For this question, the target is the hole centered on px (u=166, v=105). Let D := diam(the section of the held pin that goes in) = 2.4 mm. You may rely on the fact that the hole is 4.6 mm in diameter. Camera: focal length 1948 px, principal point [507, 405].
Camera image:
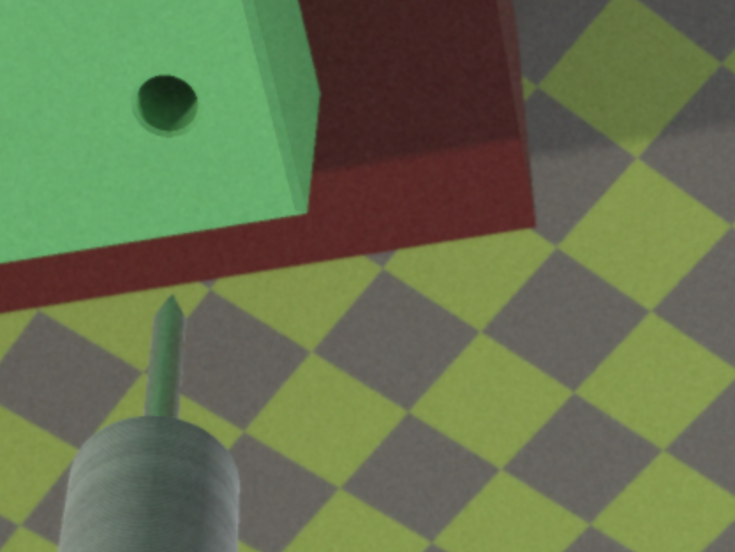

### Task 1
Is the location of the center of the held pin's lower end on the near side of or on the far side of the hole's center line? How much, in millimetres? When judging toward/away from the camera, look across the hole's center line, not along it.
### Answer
far side, 11.8 mm

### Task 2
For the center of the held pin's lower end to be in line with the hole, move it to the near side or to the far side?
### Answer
near side

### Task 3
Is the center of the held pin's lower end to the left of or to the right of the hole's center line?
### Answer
right

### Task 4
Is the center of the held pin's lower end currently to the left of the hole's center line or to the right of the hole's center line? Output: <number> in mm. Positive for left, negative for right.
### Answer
-3.6

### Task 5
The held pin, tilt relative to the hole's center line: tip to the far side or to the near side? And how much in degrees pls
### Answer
far side, 1 degree

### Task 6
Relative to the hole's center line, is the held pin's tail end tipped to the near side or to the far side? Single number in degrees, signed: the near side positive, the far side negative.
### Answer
1

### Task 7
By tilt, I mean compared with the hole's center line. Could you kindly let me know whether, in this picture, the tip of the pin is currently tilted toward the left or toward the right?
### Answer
The tip is tilted toward the left.

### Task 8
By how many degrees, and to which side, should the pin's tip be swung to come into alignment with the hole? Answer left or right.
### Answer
3 degrees, right

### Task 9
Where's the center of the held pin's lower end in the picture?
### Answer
[172, 296]

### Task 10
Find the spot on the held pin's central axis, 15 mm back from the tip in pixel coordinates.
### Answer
[161, 407]

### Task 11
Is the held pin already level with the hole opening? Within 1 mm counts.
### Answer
no

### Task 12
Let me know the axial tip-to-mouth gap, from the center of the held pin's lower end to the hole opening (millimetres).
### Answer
7.1 mm

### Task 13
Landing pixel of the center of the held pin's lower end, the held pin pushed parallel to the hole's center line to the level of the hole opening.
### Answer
[181, 250]

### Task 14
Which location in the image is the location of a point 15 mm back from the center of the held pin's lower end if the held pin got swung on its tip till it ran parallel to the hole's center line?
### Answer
[148, 408]
